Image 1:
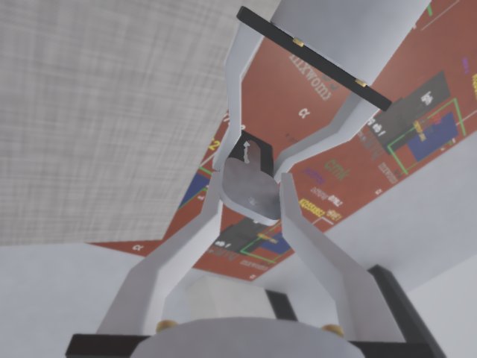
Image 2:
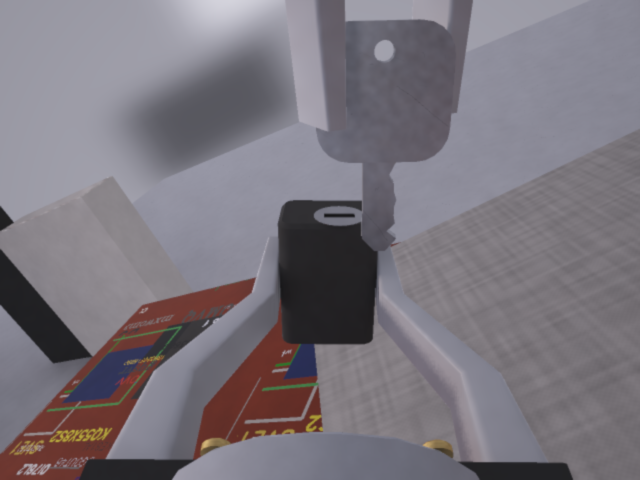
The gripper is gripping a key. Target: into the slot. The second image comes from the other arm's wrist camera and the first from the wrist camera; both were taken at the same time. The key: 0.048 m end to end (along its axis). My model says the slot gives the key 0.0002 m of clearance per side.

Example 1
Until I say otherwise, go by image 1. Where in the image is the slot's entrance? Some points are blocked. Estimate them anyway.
(242, 182)
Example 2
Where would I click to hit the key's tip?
(251, 143)
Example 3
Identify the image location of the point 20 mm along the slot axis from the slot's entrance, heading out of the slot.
(240, 208)
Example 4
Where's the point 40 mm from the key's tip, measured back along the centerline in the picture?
(250, 200)
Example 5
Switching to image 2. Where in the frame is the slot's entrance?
(339, 215)
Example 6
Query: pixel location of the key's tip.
(379, 248)
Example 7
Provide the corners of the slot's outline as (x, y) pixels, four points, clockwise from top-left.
(324, 213), (354, 213), (355, 217), (323, 217)
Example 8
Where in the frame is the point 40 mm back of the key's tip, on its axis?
(383, 62)
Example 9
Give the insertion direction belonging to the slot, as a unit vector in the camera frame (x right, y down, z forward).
[-0.01, 0.90, 0.43]
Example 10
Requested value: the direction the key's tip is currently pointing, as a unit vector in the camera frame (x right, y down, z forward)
[0.02, 0.91, 0.42]
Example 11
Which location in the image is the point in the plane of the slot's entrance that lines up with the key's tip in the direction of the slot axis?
(378, 254)
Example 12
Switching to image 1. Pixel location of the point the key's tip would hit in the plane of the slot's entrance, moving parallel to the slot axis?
(251, 141)
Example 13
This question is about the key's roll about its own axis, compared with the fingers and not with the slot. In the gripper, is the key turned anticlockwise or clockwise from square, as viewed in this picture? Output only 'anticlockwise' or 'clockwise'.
clockwise
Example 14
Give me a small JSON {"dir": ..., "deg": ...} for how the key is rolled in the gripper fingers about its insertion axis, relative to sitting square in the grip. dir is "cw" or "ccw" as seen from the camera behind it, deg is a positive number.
{"dir": "cw", "deg": 32}
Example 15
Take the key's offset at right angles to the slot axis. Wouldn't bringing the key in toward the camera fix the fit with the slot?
No
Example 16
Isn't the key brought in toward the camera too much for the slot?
Yes
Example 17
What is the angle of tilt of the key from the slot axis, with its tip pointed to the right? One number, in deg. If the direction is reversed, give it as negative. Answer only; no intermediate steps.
-1
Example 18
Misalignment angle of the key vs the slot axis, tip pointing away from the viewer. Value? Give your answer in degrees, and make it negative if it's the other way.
-1
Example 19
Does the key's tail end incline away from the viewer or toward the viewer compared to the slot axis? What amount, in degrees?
away, 1°
